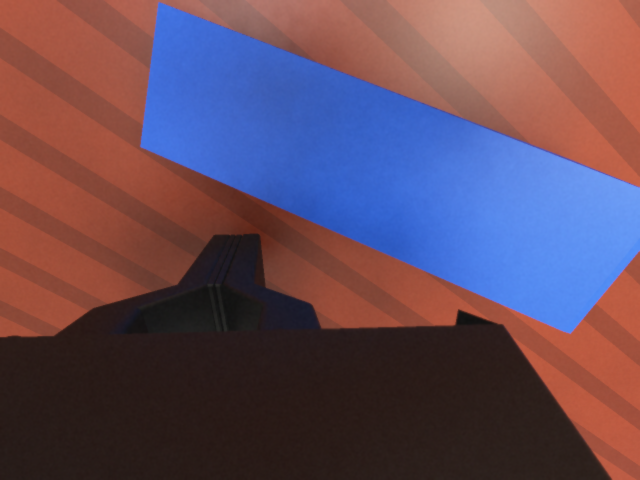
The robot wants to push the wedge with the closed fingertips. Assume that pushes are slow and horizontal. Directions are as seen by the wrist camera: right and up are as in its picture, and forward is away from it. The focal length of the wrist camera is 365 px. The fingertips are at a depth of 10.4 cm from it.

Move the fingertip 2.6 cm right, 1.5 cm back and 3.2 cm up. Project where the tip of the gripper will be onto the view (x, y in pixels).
(334, 141)

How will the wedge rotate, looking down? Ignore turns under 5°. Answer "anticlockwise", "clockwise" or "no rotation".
clockwise
